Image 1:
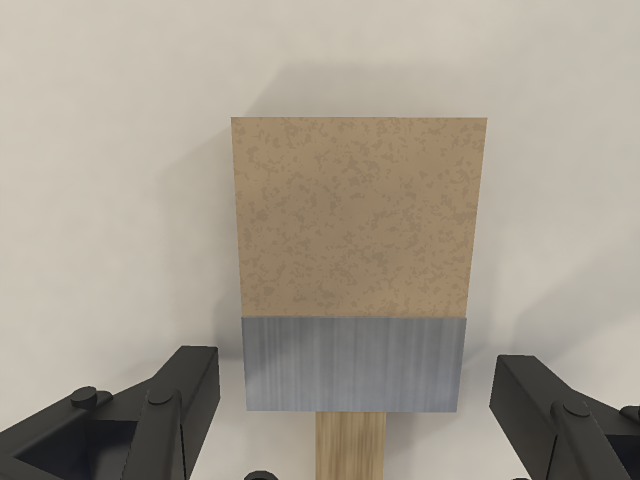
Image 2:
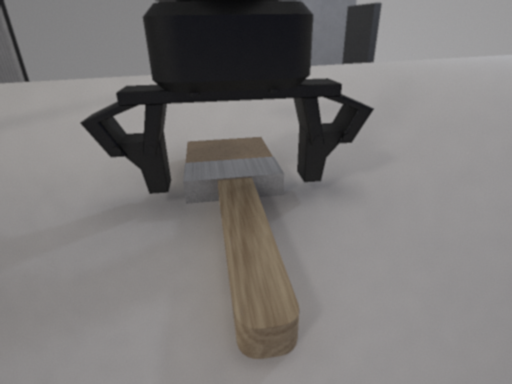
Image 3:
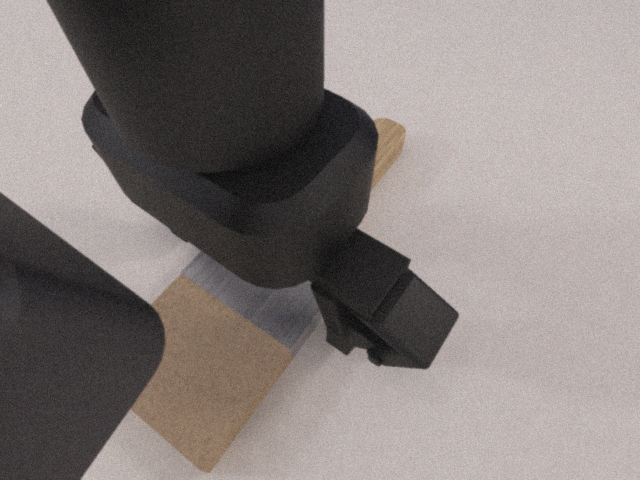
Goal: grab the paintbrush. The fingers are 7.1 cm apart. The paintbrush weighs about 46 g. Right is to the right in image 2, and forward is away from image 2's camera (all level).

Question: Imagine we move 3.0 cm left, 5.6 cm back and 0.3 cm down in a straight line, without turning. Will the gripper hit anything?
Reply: Yes.
